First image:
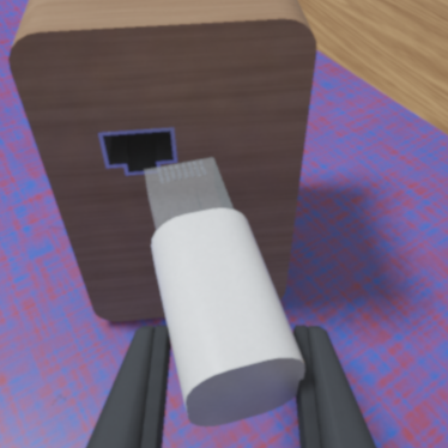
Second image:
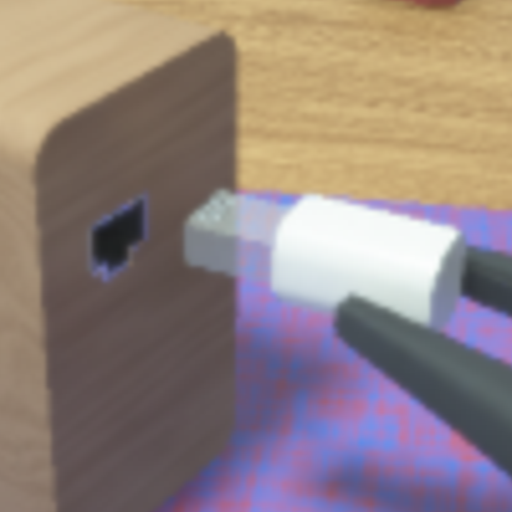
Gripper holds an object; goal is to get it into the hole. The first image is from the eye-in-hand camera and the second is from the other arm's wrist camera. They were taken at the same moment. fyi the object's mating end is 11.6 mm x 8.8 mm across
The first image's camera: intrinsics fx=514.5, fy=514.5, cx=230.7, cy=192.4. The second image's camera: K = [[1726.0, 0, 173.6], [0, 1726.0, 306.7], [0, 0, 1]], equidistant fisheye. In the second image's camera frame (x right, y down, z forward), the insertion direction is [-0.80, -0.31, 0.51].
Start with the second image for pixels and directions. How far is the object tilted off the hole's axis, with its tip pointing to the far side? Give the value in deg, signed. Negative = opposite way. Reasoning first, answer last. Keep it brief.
If it were straight, the object would be seen about 59° from end-on
It's seen about 67° from end-on
Its back end leans 67 - 59 = 8° to the far side, so its tip points to the near side
Answer: -8
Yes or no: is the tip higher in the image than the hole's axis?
yes
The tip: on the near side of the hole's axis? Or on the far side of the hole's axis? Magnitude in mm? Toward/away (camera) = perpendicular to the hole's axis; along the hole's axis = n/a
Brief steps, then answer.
The second image: tip at (201, 225), hole at (118, 234)
The first image: tip at (180, 177), hole at (139, 148)
Let g be the gap along the axis, d the offset away from the second image's camera, and s the offset downward in the second image
s ≈ -5.4 mm
In the second image it looks 11.3 mm out along the axis: 0.84 g + 0.55 d + 0.01 s = 11.3
In the first image it looks 6.9 mm across the axis (right is positive): 0.88 d - 0.47 s = 6.9
Solving: g = 10.3 mm, d = 5.0 mm
Answer: 5.0 mm to the far side
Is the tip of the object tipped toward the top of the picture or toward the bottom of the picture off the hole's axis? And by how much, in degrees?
5 degrees down
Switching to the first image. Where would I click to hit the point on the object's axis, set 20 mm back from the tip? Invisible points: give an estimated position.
(208, 269)
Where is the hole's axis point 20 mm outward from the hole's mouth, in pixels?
(137, 229)
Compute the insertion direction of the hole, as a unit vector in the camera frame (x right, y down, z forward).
[-0.12, -0.70, 0.70]
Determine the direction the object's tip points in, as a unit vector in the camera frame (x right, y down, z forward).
[-0.27, -0.68, 0.68]
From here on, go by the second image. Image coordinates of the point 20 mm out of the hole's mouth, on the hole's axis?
(227, 274)
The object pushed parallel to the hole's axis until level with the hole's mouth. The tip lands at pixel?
(147, 206)
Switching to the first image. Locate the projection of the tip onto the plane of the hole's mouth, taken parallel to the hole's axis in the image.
(177, 139)
